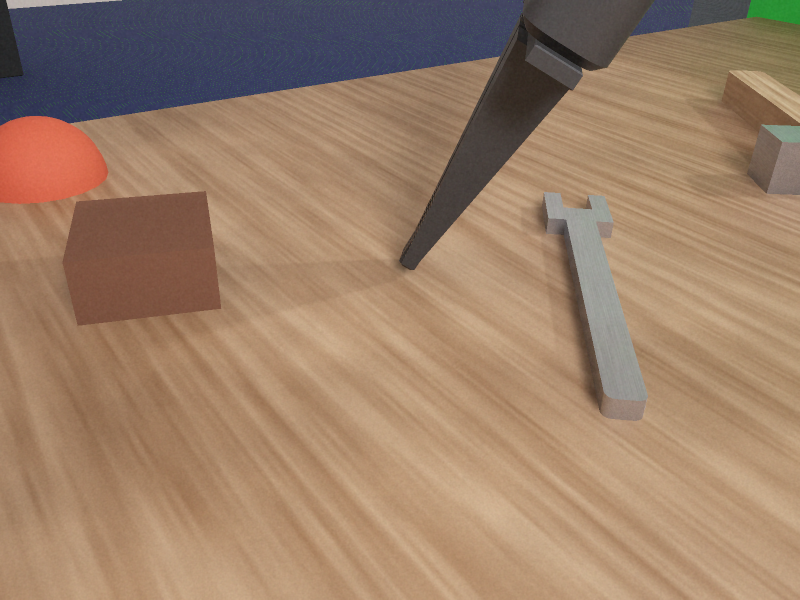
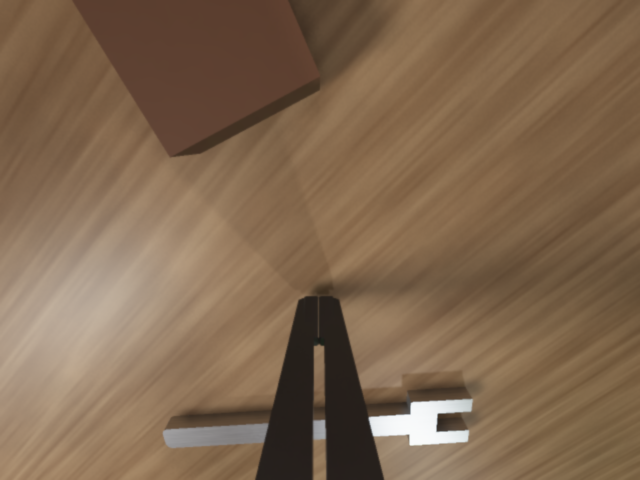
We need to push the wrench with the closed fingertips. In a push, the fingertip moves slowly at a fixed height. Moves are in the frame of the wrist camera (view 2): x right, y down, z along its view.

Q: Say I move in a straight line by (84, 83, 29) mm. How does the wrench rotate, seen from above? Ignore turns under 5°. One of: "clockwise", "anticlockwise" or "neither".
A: clockwise

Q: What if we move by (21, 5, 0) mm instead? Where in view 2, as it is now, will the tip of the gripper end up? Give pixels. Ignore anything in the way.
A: (363, 310)

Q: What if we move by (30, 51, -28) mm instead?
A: (398, 449)
